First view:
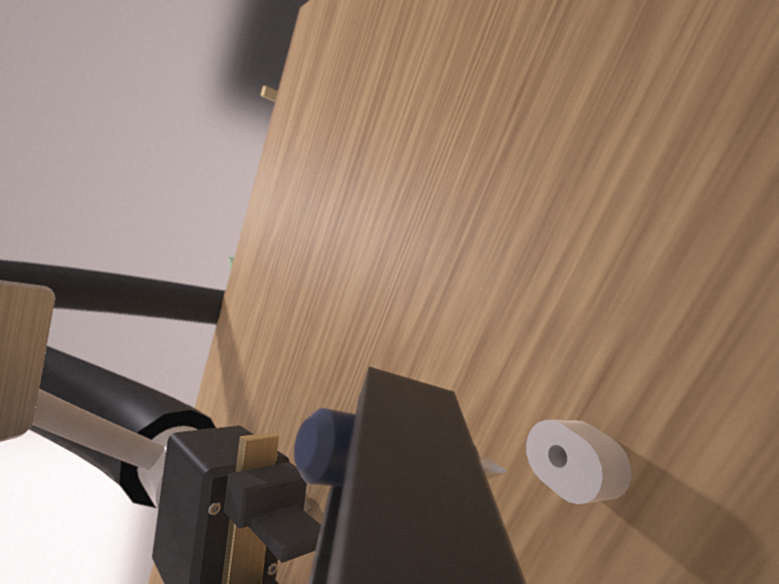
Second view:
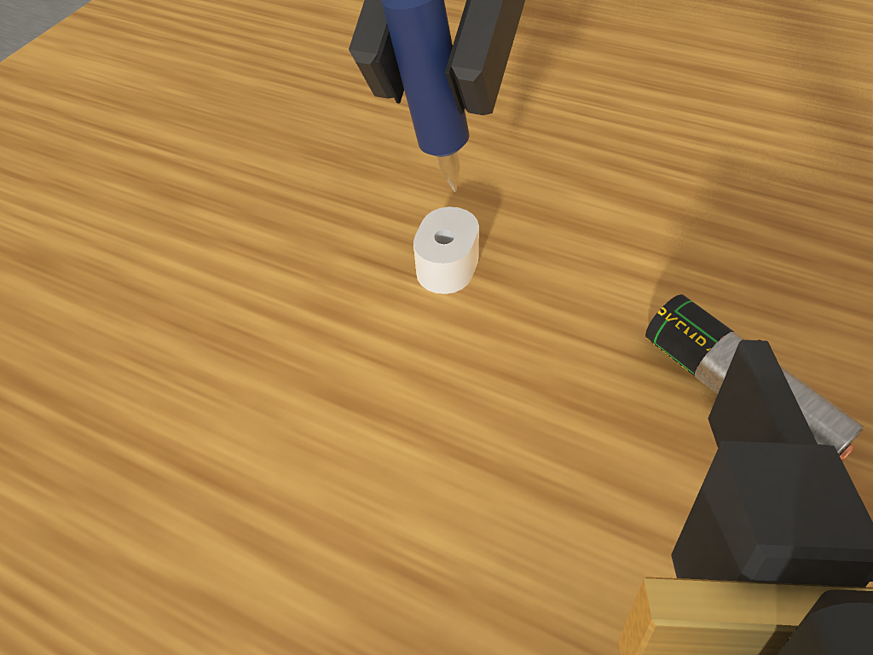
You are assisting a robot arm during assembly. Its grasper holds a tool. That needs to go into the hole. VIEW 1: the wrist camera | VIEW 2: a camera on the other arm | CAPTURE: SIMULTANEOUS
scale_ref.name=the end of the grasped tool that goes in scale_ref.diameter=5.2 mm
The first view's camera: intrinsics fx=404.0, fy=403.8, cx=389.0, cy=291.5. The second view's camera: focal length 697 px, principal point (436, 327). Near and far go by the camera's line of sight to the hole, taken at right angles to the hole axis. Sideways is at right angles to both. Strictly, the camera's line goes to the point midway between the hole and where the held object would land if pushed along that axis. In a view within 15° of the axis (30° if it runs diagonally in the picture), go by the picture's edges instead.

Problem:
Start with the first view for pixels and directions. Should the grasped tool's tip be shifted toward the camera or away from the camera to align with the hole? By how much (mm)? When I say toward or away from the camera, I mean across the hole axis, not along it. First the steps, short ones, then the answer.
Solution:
The first view: tip at (505, 471), hole at (557, 456)
The second view: tip at (455, 190), hole at (444, 236)
Let g be the gap along the axis, d the offset away from the first view's camera, and s the offset downward in the first view
s ≈ 2.7 mm
In the first view it looks 12.2 mm out along the axis: 0.59 g + 0.8 d - 0.02 s = 12.2
In the second view it looks 11.5 mm out along the axis: 0.71 g - 0.67 d + 0.22 s = 11.5
Solving: g = 17.6 mm, d = 2.4 mm
=> toward, 2.4 mm
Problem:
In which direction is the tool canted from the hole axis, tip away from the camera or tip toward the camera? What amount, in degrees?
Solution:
away, 5°
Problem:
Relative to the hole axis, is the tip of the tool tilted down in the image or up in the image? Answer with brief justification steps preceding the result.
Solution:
Tip at (505, 471)
50 mm back along its center line: (318, 444)
If it were straight, that would be at (304, 486)
The difference has a component of 40.2 px up in the image
At about 6.28 px/mm, that's 40.2 / 6.28 = 6.4 mm
Its back end leans asin(6.4 / 50) = 7° that way, so its tip points down in the image
=> down
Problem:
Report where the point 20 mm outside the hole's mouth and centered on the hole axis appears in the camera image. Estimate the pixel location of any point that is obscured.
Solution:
(502, 458)
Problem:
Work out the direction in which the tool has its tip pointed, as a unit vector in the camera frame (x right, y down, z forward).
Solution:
[0.79, 0.32, 0.52]
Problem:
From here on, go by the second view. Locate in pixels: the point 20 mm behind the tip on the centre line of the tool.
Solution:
(440, 123)
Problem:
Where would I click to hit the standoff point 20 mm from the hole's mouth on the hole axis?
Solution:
(441, 180)
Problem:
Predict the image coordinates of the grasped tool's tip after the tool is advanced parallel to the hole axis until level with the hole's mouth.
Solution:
(456, 239)
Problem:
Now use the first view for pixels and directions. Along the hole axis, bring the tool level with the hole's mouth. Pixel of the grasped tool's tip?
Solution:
(552, 468)
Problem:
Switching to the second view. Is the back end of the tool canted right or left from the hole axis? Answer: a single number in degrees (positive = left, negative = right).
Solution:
9
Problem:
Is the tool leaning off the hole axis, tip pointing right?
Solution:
yes
